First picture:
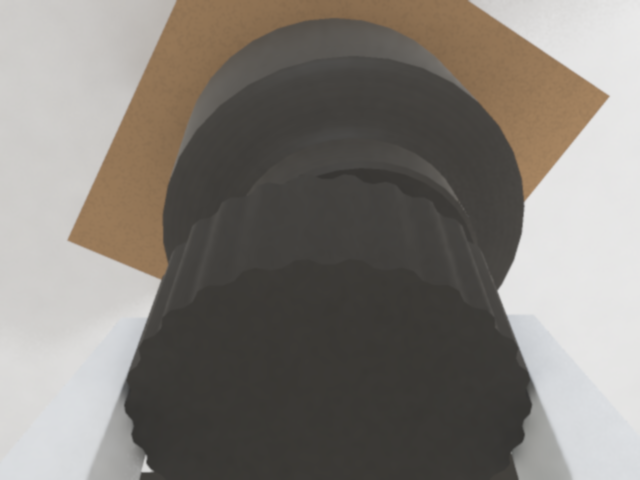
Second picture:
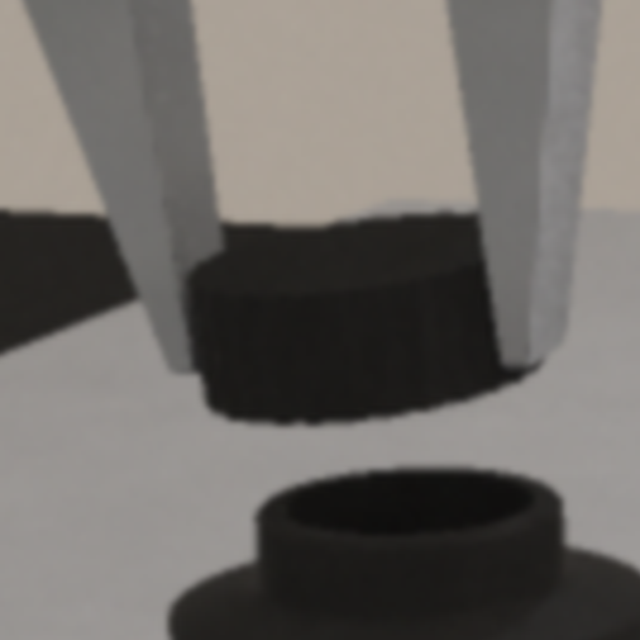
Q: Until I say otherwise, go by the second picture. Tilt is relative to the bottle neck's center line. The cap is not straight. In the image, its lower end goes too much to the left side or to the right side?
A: right

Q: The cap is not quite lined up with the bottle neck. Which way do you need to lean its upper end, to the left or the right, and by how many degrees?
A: To the right, 5.3°

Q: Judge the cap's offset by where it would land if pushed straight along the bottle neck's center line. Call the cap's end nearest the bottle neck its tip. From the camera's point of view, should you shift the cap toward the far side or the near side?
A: The near side

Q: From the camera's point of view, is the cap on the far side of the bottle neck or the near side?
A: The far side

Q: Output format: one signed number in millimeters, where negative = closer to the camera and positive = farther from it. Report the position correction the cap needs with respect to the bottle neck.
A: -6

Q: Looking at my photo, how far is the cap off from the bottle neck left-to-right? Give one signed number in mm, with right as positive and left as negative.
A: -4 mm

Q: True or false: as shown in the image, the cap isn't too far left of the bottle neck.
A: False
